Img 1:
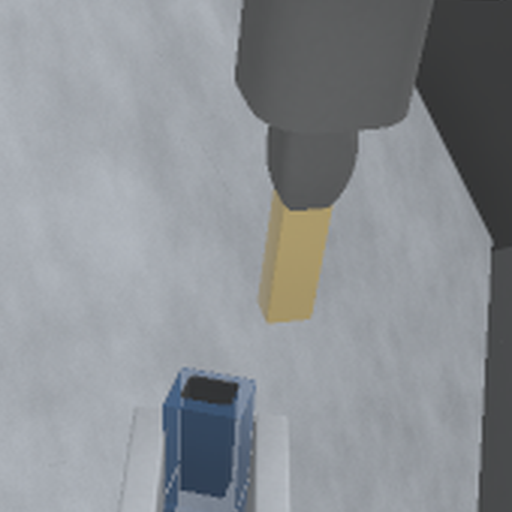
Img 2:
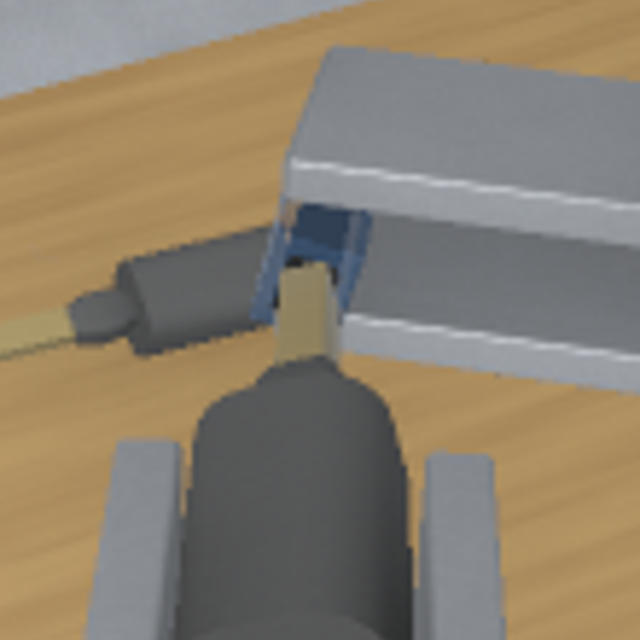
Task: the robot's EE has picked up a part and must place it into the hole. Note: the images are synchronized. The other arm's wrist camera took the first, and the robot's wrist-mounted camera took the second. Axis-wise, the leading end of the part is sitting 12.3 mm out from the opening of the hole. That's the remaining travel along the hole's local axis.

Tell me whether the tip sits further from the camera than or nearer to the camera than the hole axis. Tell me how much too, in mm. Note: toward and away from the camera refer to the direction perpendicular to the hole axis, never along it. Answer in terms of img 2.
nearer, 7.9 mm
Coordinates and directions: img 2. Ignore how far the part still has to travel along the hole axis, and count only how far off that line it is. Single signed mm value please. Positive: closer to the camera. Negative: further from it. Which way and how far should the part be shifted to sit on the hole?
-7.9
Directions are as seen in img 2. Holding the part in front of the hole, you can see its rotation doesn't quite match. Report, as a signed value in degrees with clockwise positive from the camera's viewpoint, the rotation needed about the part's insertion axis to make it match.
+30 degrees
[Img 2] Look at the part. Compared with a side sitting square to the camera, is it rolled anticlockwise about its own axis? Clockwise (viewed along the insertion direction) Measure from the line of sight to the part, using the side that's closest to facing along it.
yes
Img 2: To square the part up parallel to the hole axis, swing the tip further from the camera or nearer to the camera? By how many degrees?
nearer, 4°
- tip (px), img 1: (283, 311)
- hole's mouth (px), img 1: (210, 390)
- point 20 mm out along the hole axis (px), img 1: (217, 239)
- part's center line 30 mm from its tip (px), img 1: (327, 50)
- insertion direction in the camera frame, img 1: [0.00, 0.75, 0.66]
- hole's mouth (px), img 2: (305, 290)
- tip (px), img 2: (310, 291)
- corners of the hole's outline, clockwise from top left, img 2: (289, 255), (340, 270), (321, 325), (271, 310)
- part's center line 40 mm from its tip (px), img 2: (297, 584)
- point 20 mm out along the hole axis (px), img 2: (275, 421)
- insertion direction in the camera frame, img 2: [0.17, -0.65, 0.74]
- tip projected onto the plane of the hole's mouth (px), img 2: (328, 215)
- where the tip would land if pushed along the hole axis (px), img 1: (275, 400)
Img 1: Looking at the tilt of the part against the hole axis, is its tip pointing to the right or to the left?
left
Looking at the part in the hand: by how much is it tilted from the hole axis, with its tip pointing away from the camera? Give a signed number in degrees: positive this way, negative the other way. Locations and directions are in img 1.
5
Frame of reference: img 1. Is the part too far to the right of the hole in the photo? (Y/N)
Y
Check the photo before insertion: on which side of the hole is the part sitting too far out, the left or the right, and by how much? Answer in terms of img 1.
The right, 7.8 mm
